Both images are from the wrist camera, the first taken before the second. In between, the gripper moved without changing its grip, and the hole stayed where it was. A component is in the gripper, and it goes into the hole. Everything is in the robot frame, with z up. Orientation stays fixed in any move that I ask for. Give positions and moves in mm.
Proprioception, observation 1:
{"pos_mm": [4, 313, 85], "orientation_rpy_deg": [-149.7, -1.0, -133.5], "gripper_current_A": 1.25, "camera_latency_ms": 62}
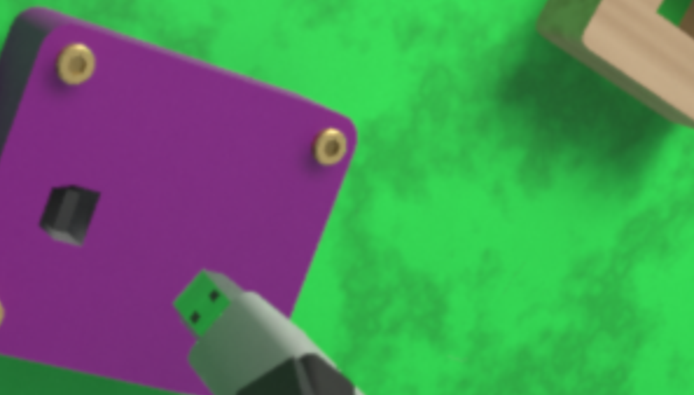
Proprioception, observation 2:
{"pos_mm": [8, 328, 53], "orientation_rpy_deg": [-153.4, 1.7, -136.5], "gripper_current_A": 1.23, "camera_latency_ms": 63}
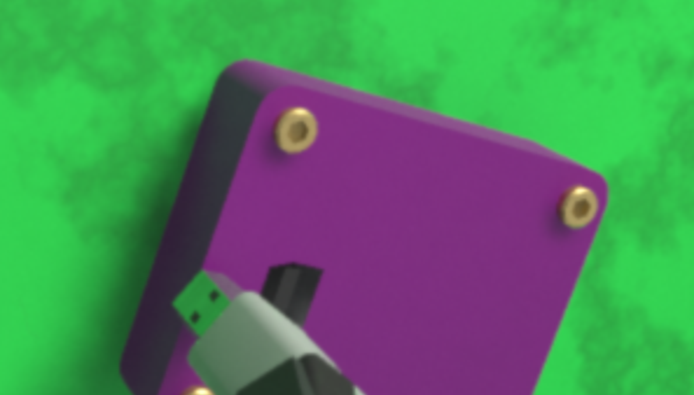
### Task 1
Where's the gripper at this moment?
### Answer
[8, 328, 53]
